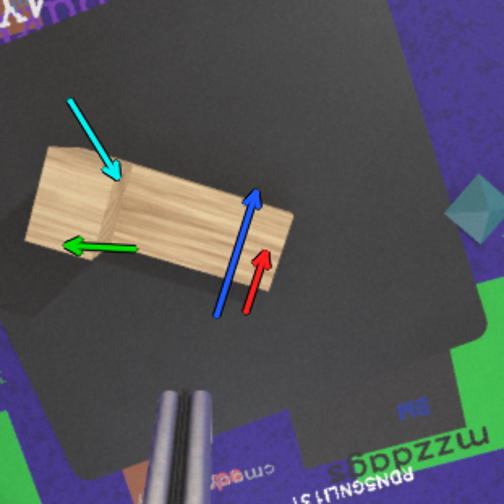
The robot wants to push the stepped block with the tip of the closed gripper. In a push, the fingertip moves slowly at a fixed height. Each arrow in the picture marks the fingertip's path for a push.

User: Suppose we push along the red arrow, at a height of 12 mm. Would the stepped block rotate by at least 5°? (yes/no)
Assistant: yes
